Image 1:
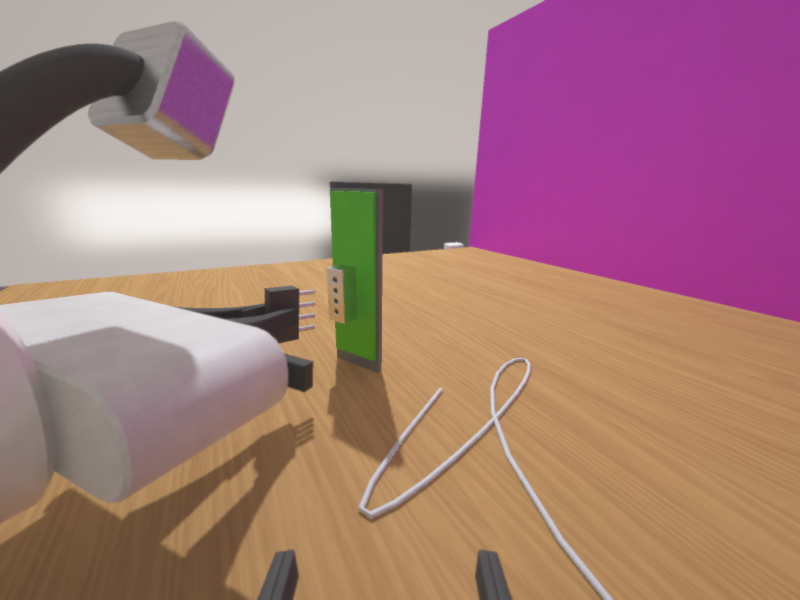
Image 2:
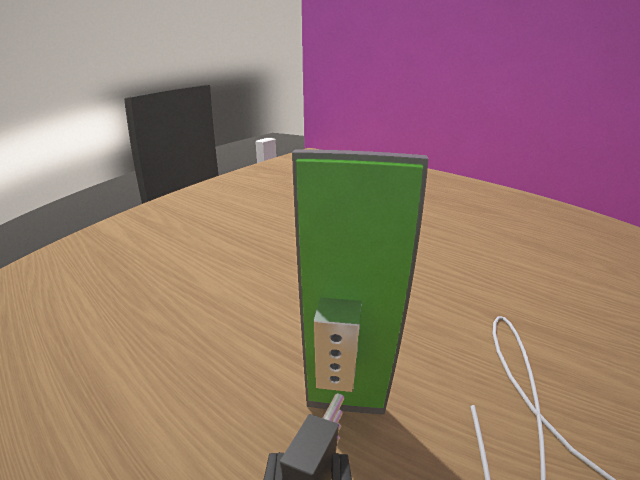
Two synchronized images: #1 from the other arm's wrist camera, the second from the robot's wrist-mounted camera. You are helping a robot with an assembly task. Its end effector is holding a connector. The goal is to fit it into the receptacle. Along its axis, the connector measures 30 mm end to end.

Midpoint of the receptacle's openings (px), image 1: (335, 296)
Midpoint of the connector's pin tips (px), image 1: (314, 309)
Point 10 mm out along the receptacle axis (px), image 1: (325, 299)
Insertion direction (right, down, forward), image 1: [0.54, -0.26, 0.80]
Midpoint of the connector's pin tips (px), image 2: (337, 418)
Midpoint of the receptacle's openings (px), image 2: (335, 360)
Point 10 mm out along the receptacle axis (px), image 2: (331, 381)
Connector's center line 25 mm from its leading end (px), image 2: (305, 478)
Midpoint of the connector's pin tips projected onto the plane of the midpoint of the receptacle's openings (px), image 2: (345, 365)
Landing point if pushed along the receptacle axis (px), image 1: (339, 300)

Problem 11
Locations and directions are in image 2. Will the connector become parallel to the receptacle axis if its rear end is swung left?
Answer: No

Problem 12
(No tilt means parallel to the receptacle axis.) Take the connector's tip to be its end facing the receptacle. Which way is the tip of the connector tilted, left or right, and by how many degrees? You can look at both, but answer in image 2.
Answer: Right, 14 degrees

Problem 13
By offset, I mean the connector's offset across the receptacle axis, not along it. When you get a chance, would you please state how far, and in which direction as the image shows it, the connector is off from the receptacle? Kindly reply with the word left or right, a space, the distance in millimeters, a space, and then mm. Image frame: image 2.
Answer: right 4 mm

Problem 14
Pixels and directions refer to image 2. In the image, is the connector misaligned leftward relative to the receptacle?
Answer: No

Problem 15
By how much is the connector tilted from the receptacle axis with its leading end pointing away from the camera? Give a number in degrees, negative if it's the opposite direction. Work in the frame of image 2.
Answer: 4

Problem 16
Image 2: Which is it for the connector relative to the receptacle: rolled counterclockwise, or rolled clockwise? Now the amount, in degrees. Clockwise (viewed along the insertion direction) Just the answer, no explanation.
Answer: 0 degrees

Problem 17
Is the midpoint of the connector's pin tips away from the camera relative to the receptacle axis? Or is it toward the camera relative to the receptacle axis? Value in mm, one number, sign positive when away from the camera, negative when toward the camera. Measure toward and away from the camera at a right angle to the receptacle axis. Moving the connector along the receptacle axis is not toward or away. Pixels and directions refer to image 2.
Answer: 2

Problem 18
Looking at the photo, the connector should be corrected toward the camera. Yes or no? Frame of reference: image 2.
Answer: Yes

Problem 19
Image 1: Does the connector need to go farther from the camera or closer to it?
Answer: Farther from the camera, by 3 mm.
